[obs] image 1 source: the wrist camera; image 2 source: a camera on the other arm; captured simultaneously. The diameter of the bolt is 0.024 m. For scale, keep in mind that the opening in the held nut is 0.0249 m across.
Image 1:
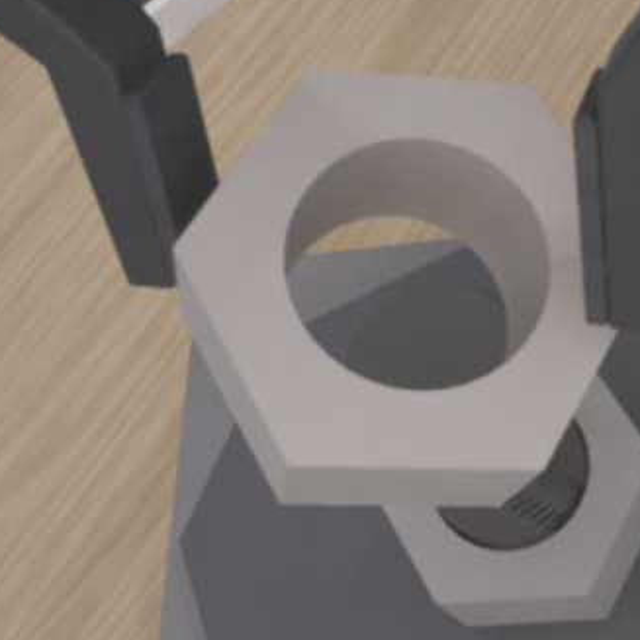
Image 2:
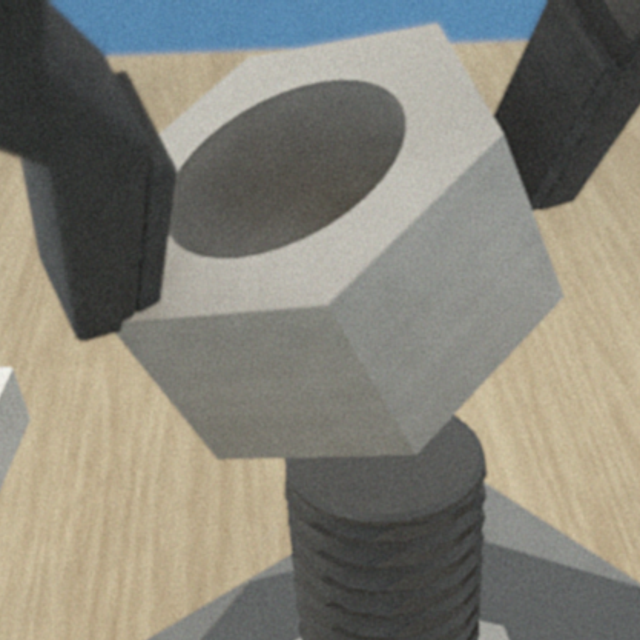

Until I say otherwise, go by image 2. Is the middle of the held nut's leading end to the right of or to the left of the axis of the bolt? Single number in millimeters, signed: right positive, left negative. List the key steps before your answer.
Lower end at [367, 314], bolt at [385, 451]
Gap along the axis ≈ 17.7 mm
Pushed straight on, it lands at [372, 446]
Its miss has a component of 12.7 px left
Scale that way ≈ 8.67 px/mm
Offset = 12.7 / 8.67 = 1.5 mm
Final answer: -1.5

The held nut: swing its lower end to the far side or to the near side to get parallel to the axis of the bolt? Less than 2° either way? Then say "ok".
near side

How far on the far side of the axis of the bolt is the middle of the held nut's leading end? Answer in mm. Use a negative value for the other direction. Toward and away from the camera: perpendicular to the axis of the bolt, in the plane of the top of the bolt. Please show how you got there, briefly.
Image 2: lower end at [367, 314], bolt at [385, 451]
Image 1: lower end at [394, 323], bolt at [432, 365]
Let g be the gap along the axis, d the offset away from image 2's camera, and s the offset to the right in image 2
s ≈ -1.5 mm
In image 2 it looks 14.7 mm out along the axis: 0.79 g + 0.61 d = 14.7
In image 1 it looks -0.7 mm across the axis (right is positive): -0.96 d - 0.27 s = -0.7
Solving: g = 17.7 mm, d = 1.2 mm
Final answer: +1.2
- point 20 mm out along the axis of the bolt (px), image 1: [385, 300]
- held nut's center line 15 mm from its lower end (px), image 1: [412, 278]
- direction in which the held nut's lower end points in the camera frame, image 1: [-0.20, 0.39, 0.90]
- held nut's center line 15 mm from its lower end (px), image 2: [306, 207]
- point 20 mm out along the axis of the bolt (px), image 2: [380, 300]
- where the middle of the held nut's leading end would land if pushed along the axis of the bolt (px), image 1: [435, 379]
